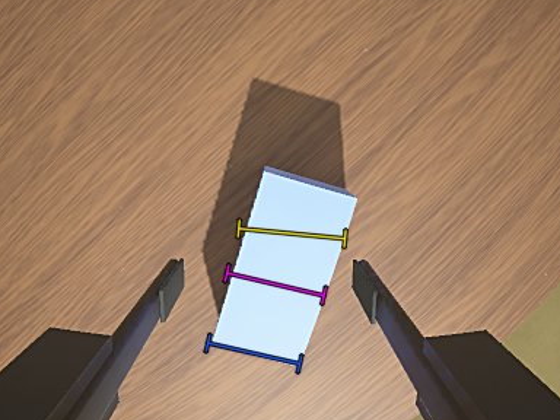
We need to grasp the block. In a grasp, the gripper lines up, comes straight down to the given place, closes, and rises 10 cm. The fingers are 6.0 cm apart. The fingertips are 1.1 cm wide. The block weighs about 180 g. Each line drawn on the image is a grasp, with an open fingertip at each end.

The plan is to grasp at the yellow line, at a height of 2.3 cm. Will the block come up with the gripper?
Yes
